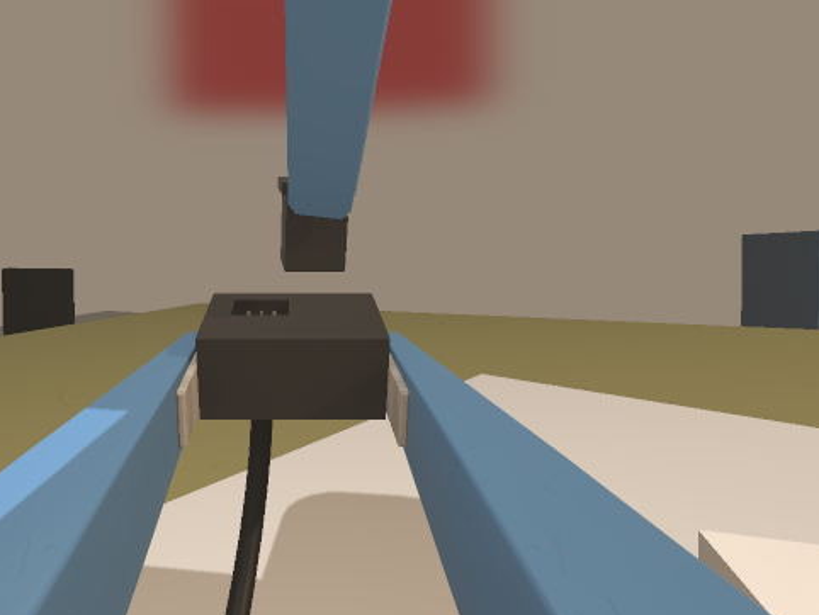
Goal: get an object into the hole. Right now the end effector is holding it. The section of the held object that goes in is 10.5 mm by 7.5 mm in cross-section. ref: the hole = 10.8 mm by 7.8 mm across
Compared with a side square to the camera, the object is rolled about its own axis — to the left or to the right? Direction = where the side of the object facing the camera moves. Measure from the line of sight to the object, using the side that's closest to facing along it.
Right

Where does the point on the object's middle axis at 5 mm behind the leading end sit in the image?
[312, 239]

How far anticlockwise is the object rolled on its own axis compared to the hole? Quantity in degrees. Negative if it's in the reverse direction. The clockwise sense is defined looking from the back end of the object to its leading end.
6

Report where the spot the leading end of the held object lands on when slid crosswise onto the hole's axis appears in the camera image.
[260, 259]

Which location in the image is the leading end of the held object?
[311, 266]

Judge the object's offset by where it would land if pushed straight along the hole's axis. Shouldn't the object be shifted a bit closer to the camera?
No

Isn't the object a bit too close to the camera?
Yes

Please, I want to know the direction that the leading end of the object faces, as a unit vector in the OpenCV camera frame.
[-0.03, 0.96, 0.27]

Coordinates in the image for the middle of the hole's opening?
[261, 307]

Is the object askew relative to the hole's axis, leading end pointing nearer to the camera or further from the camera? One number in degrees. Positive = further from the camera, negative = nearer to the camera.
-1

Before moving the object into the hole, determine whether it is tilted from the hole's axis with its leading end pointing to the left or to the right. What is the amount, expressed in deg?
2° left

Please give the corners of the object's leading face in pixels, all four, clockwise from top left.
[280, 260], [336, 260], [344, 272], [284, 272]

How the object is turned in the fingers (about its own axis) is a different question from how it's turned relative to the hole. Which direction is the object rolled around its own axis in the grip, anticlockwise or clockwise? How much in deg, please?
15° anticlockwise

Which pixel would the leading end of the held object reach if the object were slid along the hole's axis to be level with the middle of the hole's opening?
[311, 316]

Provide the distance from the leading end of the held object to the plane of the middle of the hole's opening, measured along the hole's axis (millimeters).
10
